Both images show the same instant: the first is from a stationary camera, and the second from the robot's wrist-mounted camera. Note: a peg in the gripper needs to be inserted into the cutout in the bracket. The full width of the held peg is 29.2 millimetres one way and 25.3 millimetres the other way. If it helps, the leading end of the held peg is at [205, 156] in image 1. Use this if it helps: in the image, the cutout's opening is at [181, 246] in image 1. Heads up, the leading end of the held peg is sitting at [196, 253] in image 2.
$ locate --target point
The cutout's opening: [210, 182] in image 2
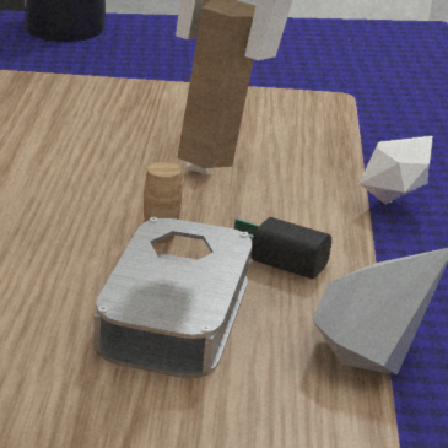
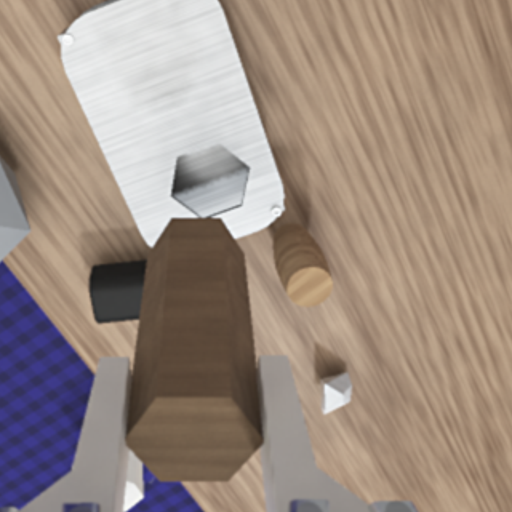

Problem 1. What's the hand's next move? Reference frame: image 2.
Swing the peg's tail end 3 degrees to the right and 5 degrees nearer to the camera, pivoting on its tip. Turn it 20 degrees anticlockwise, as seen from its tail end. Move the peg 7.6 mm to the right and 2.4 mm nearer to the camera. Then push it straight in.

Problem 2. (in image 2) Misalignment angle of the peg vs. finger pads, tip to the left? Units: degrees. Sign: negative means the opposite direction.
-1
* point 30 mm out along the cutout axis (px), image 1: [185, 191]
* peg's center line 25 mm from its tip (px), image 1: [214, 104]
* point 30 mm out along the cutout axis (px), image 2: [215, 216]
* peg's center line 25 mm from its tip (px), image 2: [195, 306]
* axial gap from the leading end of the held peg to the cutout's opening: 49.5 mm
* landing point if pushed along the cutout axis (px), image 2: [190, 190]
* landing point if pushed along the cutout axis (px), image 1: [197, 248]

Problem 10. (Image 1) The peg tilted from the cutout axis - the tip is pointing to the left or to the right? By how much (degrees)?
5 degrees left
